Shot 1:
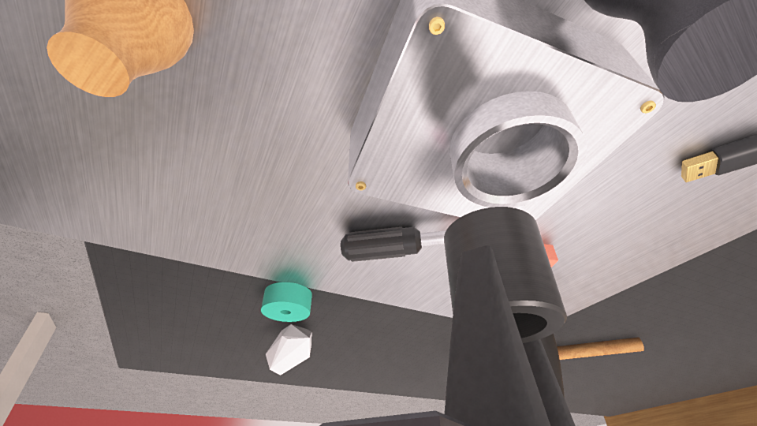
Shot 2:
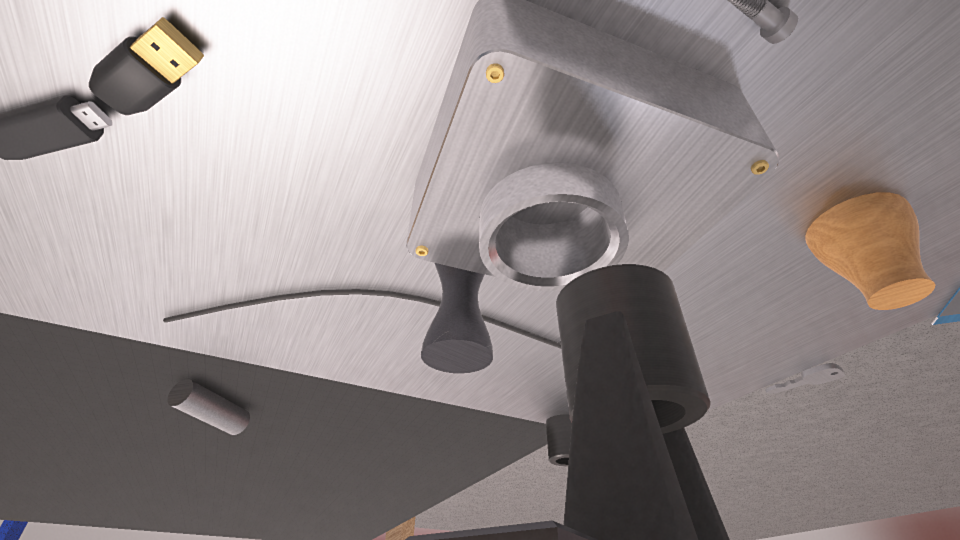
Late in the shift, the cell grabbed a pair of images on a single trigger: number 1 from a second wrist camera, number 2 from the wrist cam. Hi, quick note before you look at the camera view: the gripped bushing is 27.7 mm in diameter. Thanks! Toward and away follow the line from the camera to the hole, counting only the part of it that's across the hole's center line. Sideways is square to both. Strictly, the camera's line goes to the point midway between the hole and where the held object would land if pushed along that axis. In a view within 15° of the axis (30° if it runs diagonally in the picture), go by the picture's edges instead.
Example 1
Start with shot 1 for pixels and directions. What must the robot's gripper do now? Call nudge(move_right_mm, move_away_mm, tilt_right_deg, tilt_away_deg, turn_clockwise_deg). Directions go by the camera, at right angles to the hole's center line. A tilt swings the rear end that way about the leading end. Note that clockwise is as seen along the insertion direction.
nudge(13.9, -1.4, 1, 1, 0)

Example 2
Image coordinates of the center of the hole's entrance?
[518, 168]

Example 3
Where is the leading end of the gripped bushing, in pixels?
[489, 235]

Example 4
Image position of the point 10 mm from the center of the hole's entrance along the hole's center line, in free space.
[526, 190]

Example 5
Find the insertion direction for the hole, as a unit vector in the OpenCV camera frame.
[-0.01, -0.78, 0.62]

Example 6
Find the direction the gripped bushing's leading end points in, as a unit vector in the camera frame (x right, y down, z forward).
[0.01, -0.78, 0.63]

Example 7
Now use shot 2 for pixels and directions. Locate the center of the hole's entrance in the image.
[552, 248]

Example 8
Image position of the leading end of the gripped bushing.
[613, 299]

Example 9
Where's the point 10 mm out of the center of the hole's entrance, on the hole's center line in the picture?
[555, 277]

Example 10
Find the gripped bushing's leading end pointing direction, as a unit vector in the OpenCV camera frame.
[-0.01, -0.79, 0.61]

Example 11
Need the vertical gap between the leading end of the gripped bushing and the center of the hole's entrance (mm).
21.9 mm

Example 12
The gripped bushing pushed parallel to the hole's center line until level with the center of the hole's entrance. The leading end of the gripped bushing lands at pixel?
[600, 232]

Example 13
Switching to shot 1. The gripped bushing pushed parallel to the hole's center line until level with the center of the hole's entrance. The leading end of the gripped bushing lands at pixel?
[477, 183]

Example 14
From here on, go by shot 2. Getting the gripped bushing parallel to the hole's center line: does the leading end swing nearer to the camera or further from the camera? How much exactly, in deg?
0 degrees
